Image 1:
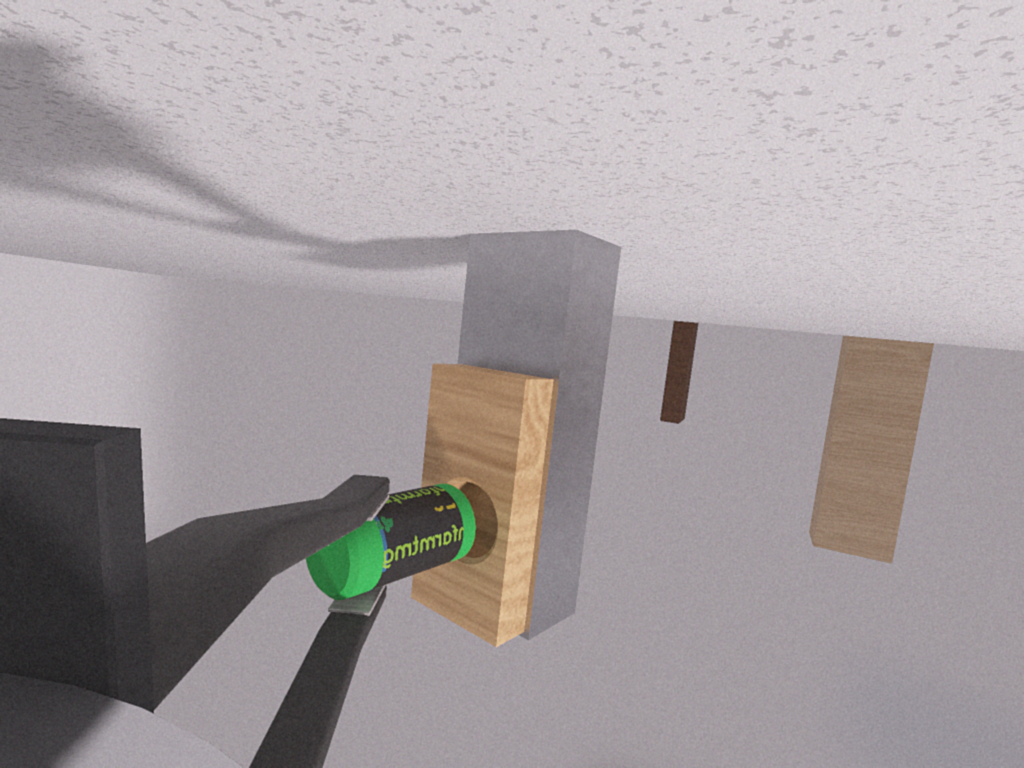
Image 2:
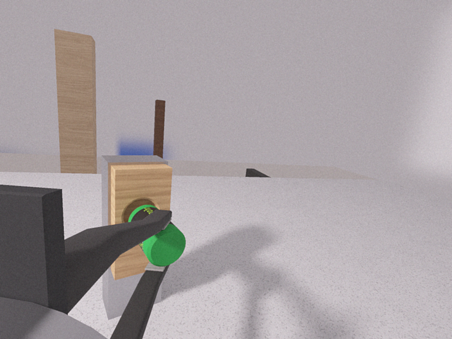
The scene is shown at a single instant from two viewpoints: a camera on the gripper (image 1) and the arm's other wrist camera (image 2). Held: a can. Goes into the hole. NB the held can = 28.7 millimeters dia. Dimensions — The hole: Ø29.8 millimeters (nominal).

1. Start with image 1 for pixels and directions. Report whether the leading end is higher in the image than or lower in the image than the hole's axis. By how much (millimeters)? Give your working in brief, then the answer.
Leading end at (451, 520), hole at (465, 520)
Gap along the axis ≈ 6.8 mm
Pushed straight in, it lands at (463, 516)
Its miss has a component of 3.9 px up in the image
Scale that way ≈ 2.62 px/mm
Offset = 3.9 / 2.62 = 1.5 mm
Answer: Higher, 1.5 mm

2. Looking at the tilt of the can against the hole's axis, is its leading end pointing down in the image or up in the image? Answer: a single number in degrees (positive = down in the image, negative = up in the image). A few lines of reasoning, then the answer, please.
Leading end at (451, 520)
50 mm back along its center line: (336, 551)
If it were straight, that would be at (336, 550)
The difference has a component of 1.1 px down in the image
At about 3.27 px/mm, that's 1.1 / 3.27 = 0.3 mm
Its back end leans asin(0.3 / 50) = 0° that way
Answer: 0

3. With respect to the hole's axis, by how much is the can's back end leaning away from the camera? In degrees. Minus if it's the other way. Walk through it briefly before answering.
If it were straight, the can would be seen about 47° from end-on
It's seen about 47° from end-on
Its back end leans 47 - 47 = 0°
Answer: 0
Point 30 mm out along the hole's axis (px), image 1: (405, 537)
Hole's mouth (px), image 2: (141, 215)
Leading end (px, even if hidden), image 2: (144, 219)
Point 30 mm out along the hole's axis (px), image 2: (152, 229)
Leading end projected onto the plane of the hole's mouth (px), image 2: (142, 216)

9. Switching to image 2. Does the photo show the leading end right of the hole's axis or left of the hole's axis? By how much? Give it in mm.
Right, 0.7 mm

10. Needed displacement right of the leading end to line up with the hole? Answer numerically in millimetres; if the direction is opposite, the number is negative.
-0.7
